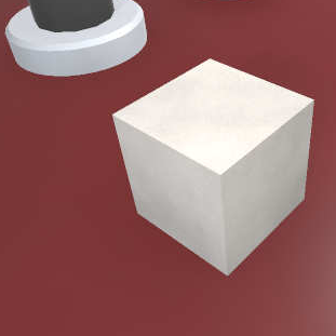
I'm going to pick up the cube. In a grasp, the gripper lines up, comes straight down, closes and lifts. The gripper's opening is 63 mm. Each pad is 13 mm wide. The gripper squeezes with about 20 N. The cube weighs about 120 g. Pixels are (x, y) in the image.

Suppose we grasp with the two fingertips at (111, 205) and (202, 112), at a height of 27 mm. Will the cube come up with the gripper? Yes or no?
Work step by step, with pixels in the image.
Way in: a finger hits the cube at (203, 62).
Answer: No
